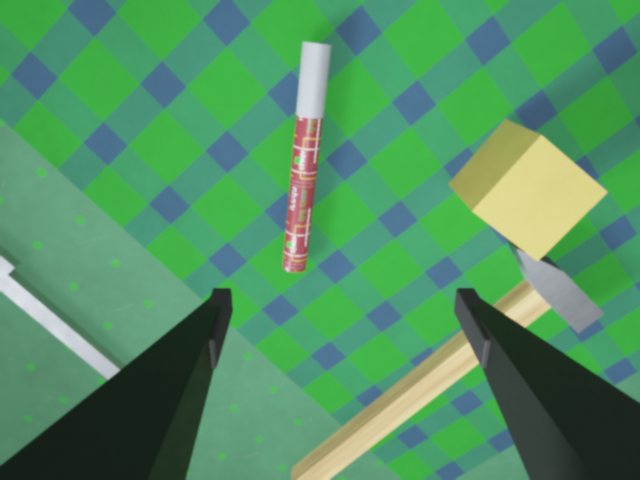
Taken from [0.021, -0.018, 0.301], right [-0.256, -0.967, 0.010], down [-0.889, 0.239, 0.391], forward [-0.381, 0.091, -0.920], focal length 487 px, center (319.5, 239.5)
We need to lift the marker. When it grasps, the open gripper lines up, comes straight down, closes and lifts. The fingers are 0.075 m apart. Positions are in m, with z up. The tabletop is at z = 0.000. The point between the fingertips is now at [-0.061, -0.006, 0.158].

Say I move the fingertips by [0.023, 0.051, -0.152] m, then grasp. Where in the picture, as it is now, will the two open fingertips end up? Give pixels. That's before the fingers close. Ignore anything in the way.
[179, 162] and [301, 163]

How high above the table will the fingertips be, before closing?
0.006 m

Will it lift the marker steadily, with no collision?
No
